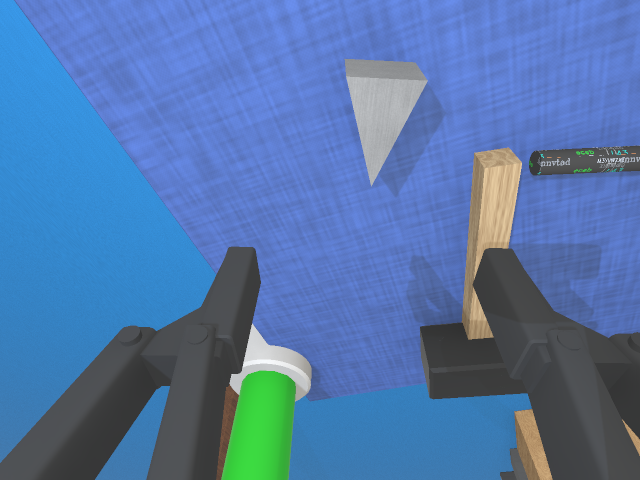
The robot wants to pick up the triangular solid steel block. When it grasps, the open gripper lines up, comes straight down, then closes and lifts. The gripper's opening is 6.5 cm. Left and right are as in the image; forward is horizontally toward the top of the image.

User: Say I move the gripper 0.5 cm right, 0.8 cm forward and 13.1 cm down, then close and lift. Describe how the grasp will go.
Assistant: It's held firmly, and lifts cleanly.

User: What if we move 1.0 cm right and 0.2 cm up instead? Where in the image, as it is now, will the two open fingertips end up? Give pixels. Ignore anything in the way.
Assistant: (291, 271) and (514, 273)

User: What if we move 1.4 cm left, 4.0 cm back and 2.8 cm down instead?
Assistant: (245, 289) and (397, 290)

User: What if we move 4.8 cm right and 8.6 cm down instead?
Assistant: (386, 145) and (524, 145)
